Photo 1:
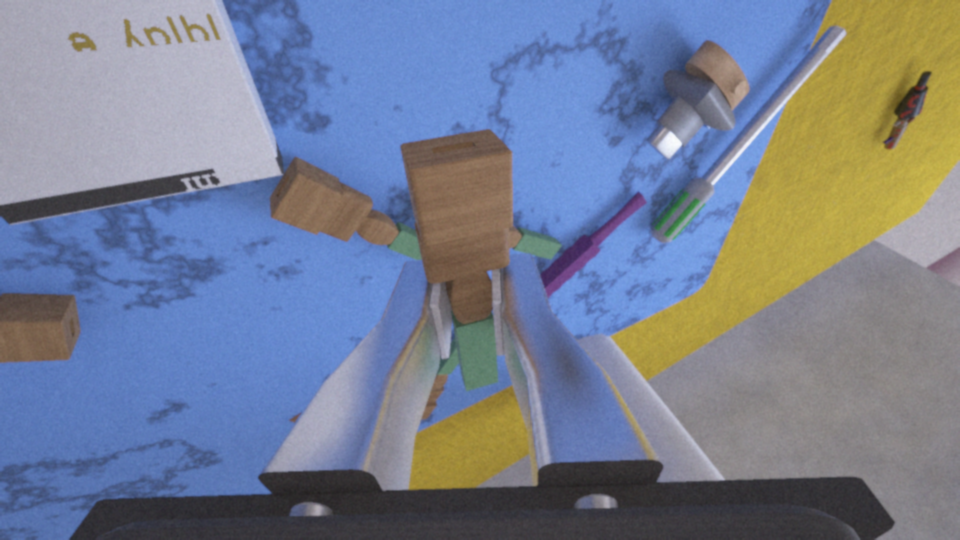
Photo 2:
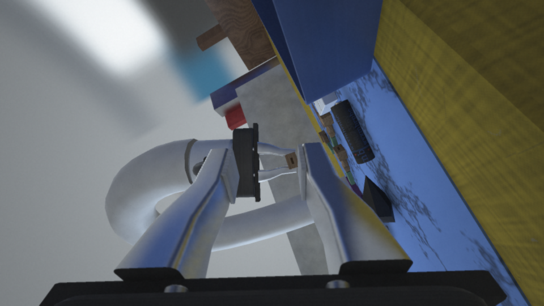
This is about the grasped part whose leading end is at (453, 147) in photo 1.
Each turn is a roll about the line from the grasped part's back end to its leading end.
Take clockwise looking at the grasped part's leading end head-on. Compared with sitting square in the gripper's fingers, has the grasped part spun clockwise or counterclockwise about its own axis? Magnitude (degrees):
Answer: Counterclockwise, 17°
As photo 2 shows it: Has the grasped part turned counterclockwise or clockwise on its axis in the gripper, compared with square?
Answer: Counterclockwise
